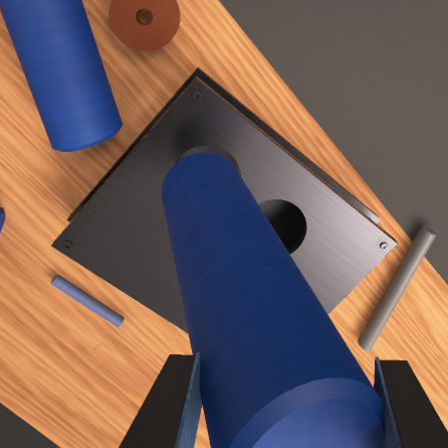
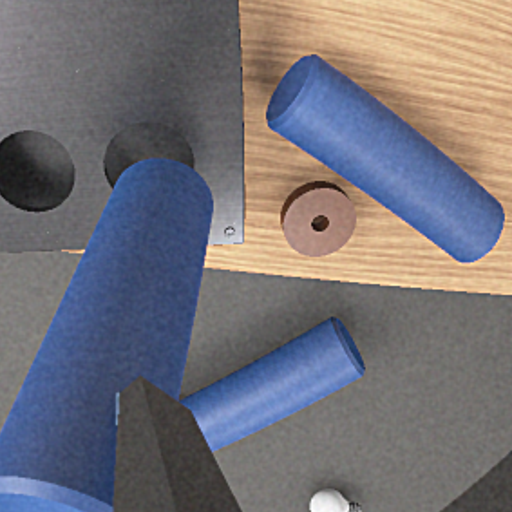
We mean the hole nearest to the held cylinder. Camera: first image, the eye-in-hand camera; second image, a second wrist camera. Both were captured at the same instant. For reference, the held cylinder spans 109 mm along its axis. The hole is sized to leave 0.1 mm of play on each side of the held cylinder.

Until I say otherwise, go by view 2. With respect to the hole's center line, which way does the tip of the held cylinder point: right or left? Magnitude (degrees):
7 deg right

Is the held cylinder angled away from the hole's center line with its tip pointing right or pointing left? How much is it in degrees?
7 deg right

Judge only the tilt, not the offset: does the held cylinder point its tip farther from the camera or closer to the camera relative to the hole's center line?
closer

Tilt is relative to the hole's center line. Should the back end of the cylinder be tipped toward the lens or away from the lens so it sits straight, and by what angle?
Toward the lens, 8°

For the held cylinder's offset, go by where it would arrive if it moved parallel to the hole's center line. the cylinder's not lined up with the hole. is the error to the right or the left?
to the right

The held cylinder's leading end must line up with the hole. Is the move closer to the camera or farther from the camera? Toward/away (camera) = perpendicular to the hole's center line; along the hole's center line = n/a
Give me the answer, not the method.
closer

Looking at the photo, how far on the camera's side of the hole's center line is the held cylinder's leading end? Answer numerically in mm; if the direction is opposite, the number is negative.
-2.6
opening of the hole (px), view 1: [206, 178]
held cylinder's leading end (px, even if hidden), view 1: [200, 187]
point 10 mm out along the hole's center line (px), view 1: [205, 188]
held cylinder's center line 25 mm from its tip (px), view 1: [213, 218]
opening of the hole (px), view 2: [148, 165]
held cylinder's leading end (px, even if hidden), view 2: [163, 199]
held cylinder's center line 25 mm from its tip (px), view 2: [149, 247]
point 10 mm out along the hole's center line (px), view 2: [147, 176]
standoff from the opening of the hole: 21.6 mm
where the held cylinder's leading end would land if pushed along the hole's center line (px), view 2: [165, 174]
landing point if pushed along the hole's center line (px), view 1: [201, 165]

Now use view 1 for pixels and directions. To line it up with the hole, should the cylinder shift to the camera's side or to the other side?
the other side

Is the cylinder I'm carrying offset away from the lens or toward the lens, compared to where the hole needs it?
It's offset toward the lens.
